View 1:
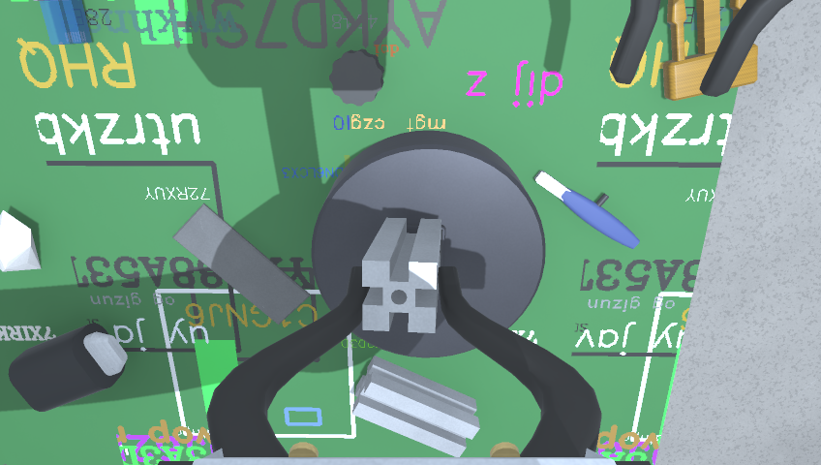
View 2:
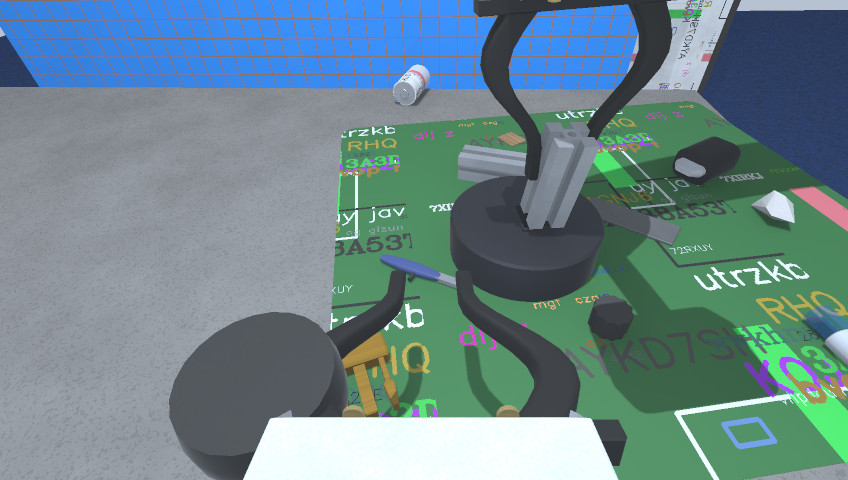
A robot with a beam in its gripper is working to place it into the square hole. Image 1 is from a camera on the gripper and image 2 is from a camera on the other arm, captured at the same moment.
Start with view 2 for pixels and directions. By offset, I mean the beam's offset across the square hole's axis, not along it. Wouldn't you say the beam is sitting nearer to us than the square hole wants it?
Yes
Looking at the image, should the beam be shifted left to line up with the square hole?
Yes
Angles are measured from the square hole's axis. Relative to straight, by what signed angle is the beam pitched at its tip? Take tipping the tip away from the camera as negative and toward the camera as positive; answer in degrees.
-6°
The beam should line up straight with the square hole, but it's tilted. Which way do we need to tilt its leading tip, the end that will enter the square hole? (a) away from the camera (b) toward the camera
b
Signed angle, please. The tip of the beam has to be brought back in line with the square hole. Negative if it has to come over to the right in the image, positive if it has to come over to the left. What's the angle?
-7°
